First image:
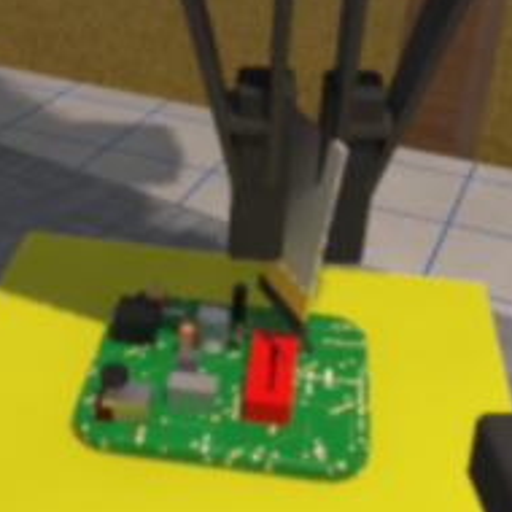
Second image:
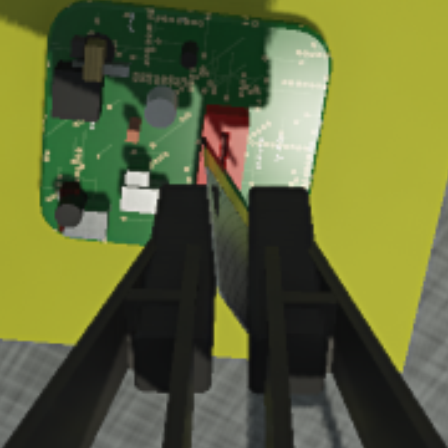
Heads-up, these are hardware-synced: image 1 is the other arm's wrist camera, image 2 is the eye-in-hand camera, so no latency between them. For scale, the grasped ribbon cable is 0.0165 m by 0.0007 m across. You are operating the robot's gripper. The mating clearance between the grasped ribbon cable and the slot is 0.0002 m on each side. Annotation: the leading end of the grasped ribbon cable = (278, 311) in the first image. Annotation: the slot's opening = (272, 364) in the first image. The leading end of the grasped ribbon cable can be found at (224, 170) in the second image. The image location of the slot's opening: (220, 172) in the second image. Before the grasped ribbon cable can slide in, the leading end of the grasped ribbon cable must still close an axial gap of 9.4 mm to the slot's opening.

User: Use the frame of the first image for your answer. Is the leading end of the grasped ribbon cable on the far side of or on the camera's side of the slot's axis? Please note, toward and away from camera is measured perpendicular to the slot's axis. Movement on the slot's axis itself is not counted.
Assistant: Far side

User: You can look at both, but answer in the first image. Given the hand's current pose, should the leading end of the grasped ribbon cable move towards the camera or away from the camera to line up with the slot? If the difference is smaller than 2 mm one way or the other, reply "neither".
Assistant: Towards

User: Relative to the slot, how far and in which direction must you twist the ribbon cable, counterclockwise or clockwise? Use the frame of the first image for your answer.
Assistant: Twist it 35° clockwise.

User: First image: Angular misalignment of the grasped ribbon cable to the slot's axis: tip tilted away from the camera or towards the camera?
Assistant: Away

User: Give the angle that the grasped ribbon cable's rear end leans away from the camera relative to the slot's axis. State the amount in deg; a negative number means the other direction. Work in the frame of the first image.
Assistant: -6

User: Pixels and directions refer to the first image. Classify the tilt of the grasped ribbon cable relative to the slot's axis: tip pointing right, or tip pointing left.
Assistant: Left

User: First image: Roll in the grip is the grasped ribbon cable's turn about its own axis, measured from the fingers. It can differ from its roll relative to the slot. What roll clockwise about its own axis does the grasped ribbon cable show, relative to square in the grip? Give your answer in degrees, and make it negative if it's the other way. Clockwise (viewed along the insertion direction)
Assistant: -29
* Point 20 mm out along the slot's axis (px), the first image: (282, 276)
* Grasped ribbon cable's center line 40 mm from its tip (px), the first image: (318, 132)
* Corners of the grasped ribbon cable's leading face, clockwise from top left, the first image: (256, 286), (260, 286), (302, 336), (299, 337)
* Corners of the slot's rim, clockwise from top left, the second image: (222, 132), (229, 133), (219, 209), (213, 209)
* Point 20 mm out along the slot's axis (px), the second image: (221, 222)
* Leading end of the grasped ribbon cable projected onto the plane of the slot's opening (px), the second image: (224, 149)
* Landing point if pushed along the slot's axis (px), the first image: (274, 350)

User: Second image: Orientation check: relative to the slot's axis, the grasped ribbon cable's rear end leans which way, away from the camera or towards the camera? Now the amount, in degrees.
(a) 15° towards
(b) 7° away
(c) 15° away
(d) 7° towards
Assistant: b

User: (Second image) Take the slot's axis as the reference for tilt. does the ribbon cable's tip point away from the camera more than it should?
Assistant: no
